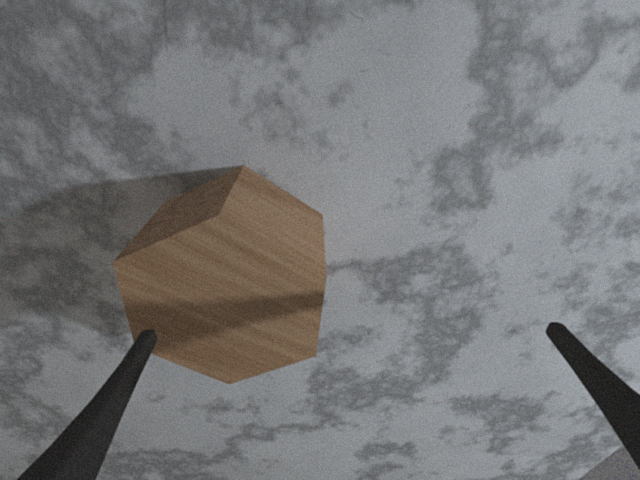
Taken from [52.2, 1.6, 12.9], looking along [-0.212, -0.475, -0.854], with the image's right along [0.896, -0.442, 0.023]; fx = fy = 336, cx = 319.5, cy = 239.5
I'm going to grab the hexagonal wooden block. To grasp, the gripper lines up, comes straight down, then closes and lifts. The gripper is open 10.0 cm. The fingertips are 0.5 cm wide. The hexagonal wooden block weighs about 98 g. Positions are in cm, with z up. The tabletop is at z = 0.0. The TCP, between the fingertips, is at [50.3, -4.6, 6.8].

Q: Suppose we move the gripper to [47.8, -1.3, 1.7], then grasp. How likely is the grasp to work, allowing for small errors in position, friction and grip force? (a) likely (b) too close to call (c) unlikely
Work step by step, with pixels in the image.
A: Open fingertips: [93, 187] and [378, 184]
Their height above the table: 1.7 cm
Way in: clear.
The fingers overlap it by 2.6 cm from their tips.
They meet a corner or a slope.
That's too steep for friction to hold.
Answer: c
